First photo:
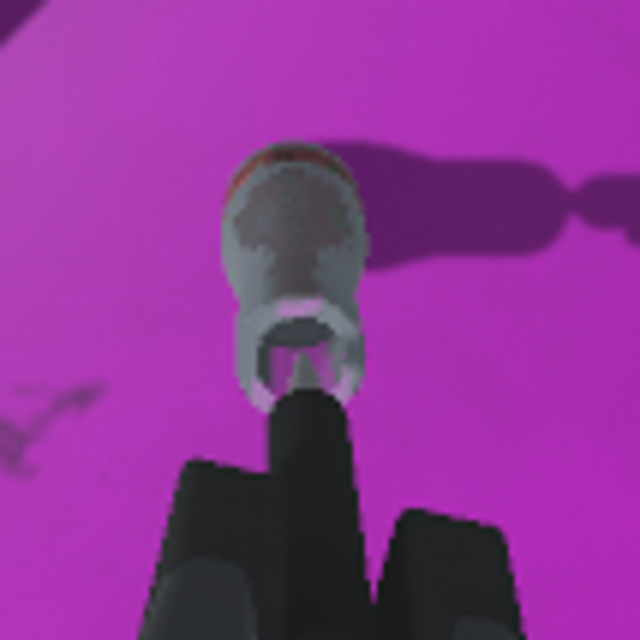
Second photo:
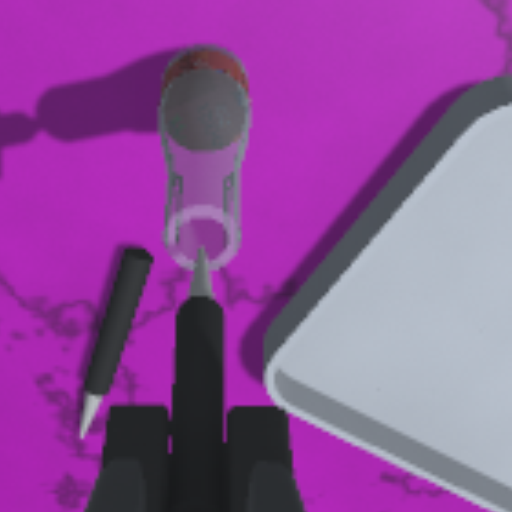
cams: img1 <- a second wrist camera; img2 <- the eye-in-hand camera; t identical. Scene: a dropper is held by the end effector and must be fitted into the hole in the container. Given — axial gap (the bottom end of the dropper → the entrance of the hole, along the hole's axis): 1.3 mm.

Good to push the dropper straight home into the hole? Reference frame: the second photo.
Yes. It's lined up and straight, so guide it straight in.
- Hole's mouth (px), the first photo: x=300, y=360
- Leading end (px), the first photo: x=303, y=355
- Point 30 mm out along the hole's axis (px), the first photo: x=307, y=471
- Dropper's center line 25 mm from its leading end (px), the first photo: x=308, y=445
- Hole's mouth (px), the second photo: x=201, y=239
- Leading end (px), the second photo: x=201, y=248
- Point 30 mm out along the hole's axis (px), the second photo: x=199, y=339
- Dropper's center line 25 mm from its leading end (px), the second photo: x=199, y=330
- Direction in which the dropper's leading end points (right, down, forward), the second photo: [0.02, -0.65, 0.76]
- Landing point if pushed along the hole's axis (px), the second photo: x=201, y=244
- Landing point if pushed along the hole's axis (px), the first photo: x=302, y=351
